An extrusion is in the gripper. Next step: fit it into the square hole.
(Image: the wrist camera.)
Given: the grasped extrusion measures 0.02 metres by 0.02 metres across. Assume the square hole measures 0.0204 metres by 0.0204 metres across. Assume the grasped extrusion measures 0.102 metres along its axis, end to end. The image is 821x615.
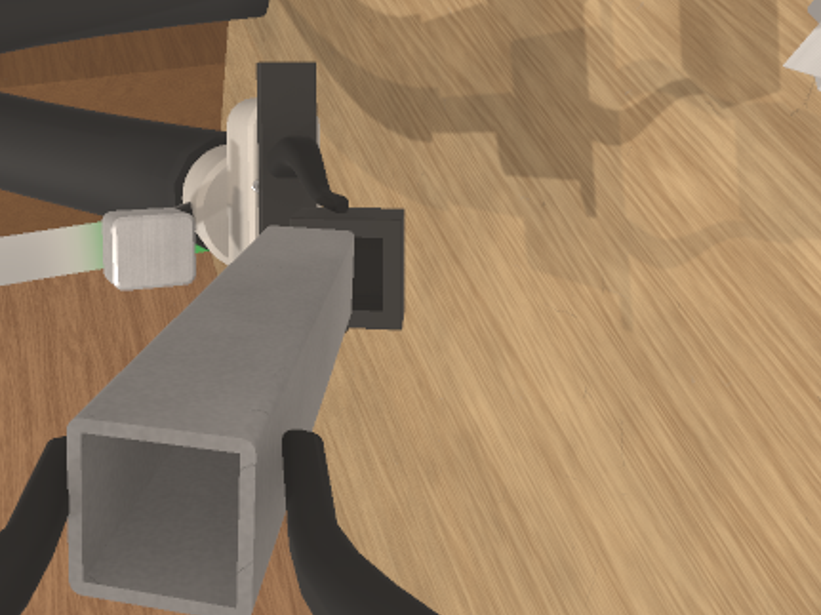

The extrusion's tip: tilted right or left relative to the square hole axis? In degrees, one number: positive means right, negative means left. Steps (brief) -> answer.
Tip at [308, 271]
50 mm back along its center line: [262, 347]
If it were straight, that would be at [263, 332]
The difference has a component of 0.8 px left
At about 5.98 px/mm, that's 0.8 / 5.98 = 0.1 mm
Its back end leans asin(0.1 / 50) = 0° that way
Final answer: 0
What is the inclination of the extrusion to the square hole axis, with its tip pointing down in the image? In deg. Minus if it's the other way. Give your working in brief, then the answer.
Tip at [308, 271]
50 mm back along its center line: [262, 347]
If it were straight, that would be at [263, 332]
The difference has a component of 15.2 px down in the image
At about 5.95 px/mm, that's 15.2 / 5.95 = 2.6 mm
Its back end leans asin(2.6 / 50) = 3° that way, so its tip points up in the image
Final answer: -3
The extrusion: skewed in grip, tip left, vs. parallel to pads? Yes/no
no
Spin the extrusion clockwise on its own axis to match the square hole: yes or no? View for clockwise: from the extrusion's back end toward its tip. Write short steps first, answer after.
Across its tip, its midline runs from [264, 268] to [352, 275]
Matched to the square hole, that would run from [264, 270] to [353, 273]
So it's rolled about 3° clockwise
Final answer: no
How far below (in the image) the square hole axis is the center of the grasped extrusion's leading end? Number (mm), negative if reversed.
-9.1
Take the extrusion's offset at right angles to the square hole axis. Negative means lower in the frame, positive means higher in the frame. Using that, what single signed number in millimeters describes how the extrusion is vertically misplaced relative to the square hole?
+9.1 mm
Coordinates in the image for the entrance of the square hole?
[345, 273]
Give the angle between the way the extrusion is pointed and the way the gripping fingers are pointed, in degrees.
13°
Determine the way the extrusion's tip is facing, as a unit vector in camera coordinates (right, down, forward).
[0.22, -0.15, 0.96]
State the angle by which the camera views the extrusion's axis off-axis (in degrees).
17°
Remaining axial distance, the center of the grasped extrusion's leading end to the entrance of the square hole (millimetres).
Unclear from nearly end-on: roughly 33 to 57 mm. A look from the side would help.
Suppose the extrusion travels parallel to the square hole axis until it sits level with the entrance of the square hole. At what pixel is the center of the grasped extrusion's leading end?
[331, 240]
